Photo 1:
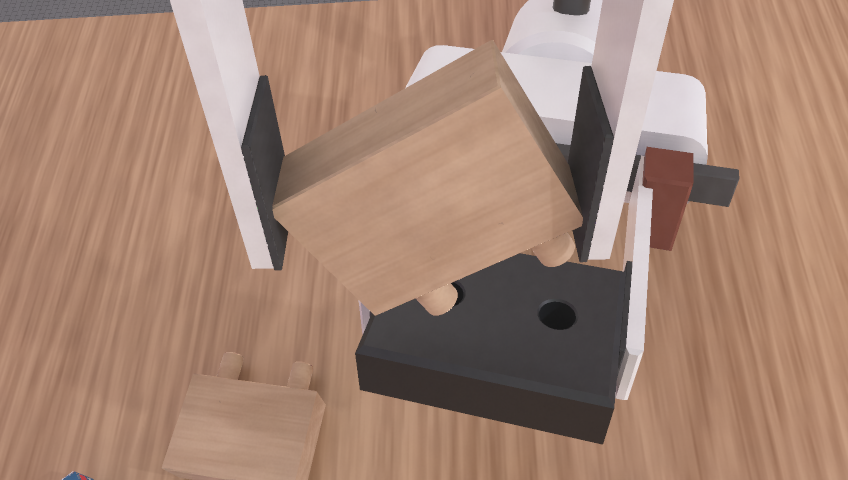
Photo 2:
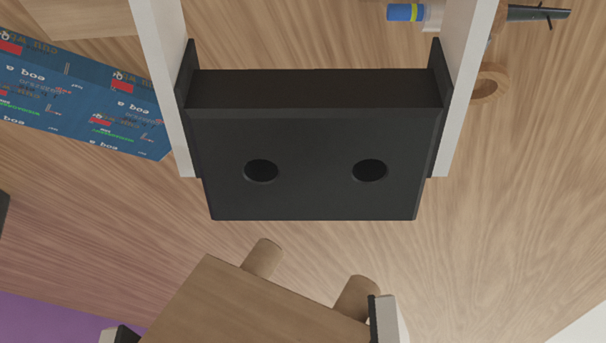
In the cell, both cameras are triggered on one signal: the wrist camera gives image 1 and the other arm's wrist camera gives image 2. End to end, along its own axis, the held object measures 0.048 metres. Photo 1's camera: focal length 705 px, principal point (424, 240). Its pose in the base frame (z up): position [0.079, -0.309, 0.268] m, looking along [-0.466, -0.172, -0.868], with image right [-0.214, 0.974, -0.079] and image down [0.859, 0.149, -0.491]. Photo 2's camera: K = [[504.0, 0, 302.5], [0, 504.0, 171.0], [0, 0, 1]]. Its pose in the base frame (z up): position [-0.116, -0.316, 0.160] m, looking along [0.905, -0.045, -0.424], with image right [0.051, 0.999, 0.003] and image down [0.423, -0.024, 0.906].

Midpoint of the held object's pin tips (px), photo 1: (499, 278)
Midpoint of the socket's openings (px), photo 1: (500, 303)
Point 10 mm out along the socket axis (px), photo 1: (503, 276)
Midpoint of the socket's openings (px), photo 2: (315, 172)
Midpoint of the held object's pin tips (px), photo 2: (316, 263)
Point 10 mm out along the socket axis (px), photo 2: (315, 201)
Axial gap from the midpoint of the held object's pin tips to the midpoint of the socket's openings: 0.0210 m
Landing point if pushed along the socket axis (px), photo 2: (316, 199)
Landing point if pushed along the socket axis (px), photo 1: (493, 337)

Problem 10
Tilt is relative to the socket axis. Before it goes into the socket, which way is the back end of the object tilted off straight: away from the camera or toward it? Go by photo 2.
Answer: The back end is tilted 8° away from the camera.

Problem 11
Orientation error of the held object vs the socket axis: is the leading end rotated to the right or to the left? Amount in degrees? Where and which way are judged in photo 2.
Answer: Right, 30 degrees

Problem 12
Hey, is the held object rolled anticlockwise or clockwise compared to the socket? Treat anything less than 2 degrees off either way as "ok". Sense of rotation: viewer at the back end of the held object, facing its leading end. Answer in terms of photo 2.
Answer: Anticlockwise

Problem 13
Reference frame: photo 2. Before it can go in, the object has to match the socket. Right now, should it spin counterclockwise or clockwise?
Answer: clockwise

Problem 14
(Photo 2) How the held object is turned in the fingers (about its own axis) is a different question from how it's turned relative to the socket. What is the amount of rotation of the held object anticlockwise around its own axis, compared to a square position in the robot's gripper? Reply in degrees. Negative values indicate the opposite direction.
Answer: 0

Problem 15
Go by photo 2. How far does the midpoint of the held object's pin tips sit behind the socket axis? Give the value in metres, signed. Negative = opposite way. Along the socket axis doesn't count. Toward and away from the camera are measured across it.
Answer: 0.0114

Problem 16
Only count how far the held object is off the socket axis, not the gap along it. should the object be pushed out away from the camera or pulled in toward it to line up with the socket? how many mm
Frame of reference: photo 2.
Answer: pulled in toward the camera, 11.4 mm
